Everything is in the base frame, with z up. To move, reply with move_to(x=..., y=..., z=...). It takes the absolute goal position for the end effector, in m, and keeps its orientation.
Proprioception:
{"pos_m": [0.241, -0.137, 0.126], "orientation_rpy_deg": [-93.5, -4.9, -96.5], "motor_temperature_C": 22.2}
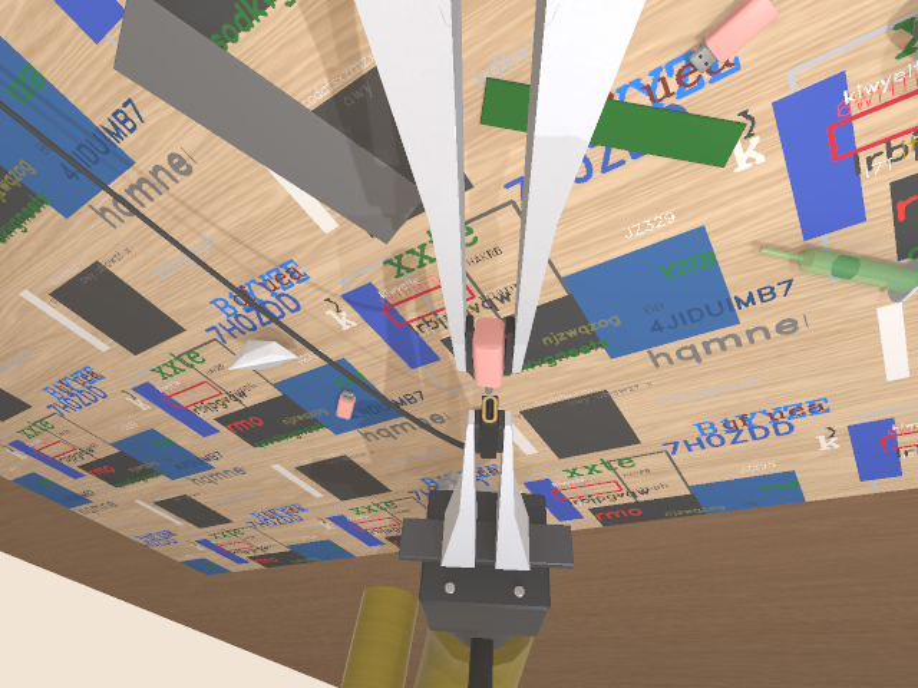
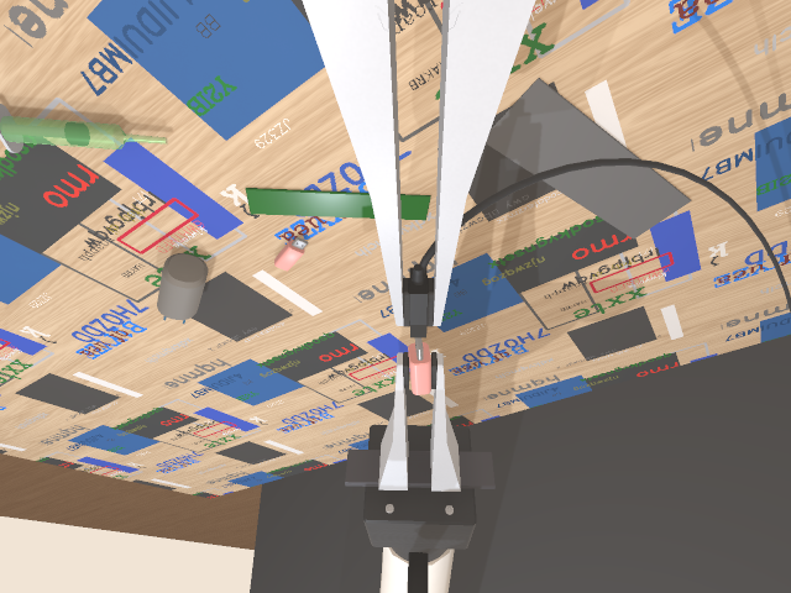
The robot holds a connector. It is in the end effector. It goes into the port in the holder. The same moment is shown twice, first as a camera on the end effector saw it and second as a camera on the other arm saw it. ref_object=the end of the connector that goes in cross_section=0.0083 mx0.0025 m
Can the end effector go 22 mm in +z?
move_to(x=0.241, y=-0.137, z=0.148)

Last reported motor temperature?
22.2 C
